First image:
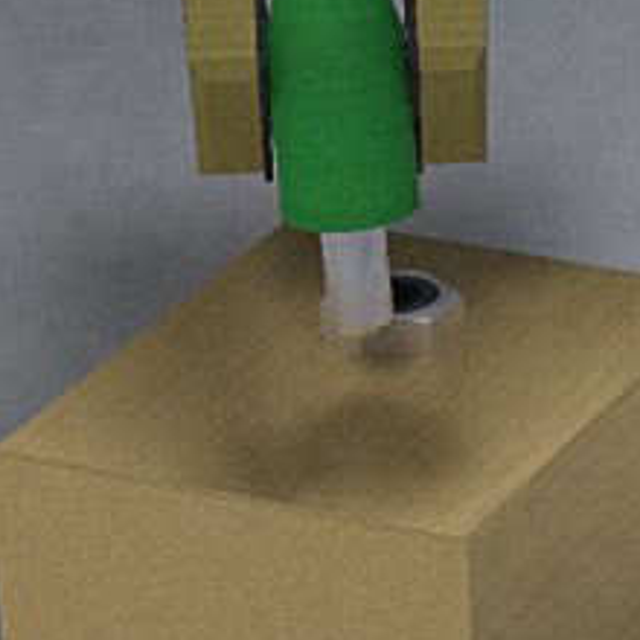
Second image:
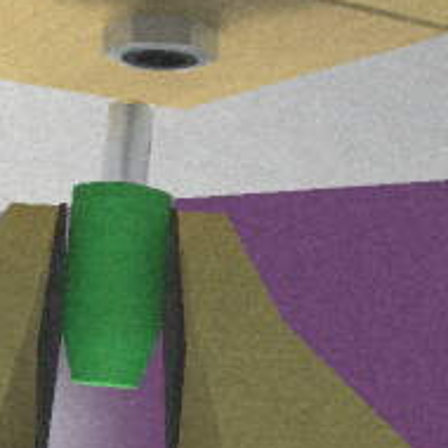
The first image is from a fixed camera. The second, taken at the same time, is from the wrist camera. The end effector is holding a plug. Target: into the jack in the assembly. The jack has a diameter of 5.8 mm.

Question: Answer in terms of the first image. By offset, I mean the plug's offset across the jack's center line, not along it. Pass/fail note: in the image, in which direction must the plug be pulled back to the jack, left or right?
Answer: Right

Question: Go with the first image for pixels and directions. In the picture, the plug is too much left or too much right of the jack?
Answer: Too much left

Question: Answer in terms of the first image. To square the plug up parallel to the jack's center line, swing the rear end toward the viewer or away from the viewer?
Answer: toward

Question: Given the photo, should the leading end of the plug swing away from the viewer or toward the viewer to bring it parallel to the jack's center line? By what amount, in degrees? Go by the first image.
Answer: away, 4°

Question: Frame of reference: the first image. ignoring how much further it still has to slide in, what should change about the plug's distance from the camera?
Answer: make it farther
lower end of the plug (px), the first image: x=362, y=328
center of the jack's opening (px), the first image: x=391, y=294
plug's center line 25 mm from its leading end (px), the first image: x=335, y=54
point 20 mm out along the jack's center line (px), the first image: x=382, y=85
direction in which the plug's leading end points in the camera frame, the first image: [0.09, 0.95, 0.31]
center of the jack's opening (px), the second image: x=159, y=59
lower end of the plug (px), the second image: x=131, y=103
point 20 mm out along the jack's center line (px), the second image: x=151, y=241
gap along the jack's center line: 2 mm
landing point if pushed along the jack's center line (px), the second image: x=132, y=83
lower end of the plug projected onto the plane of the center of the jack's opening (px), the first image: x=363, y=353

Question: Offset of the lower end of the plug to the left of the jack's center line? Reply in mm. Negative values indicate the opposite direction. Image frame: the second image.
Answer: 3
